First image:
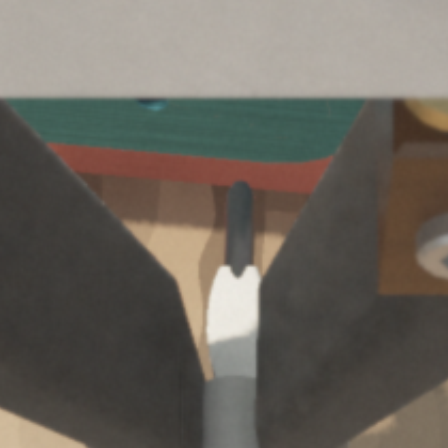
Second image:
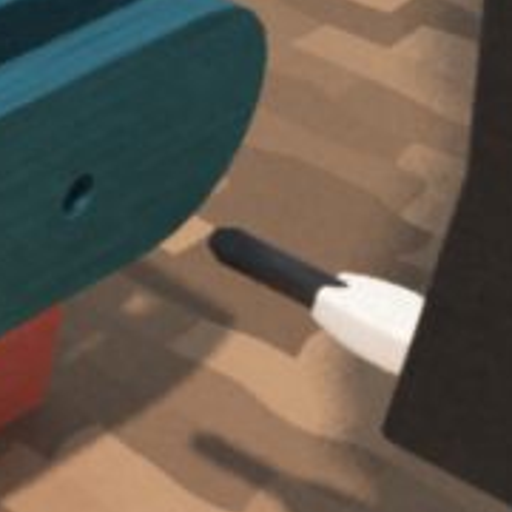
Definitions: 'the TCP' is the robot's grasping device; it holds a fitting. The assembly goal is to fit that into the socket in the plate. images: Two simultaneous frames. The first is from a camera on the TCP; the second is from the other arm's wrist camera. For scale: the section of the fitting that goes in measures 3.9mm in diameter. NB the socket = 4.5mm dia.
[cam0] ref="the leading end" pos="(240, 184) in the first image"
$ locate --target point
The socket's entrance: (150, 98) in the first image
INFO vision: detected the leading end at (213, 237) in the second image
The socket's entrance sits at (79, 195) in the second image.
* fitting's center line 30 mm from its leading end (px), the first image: (236, 397)
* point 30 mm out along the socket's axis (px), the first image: (115, 309)
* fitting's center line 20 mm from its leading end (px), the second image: (394, 328)
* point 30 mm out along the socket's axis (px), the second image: (337, 351)
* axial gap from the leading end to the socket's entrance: 8 mm
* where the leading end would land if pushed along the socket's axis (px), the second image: (150, 199)
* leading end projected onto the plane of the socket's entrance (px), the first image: (248, 131)
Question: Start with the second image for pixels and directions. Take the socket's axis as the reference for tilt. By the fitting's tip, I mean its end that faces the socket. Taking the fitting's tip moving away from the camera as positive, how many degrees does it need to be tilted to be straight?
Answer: 5°
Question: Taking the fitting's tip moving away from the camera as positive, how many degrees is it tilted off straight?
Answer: -5°
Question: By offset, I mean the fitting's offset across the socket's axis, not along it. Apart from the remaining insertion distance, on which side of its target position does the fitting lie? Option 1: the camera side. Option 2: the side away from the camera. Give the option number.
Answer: 2
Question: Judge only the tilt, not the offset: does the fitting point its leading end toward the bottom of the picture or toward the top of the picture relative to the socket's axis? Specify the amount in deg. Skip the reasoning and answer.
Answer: down, 4°
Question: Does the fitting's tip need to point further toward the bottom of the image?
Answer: No
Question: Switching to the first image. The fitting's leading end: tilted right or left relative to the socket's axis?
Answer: left
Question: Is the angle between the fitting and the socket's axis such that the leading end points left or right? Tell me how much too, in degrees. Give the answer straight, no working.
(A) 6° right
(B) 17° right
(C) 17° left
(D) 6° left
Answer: D
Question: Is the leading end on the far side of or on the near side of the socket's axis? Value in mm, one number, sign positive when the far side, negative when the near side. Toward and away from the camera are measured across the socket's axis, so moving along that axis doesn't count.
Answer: 3
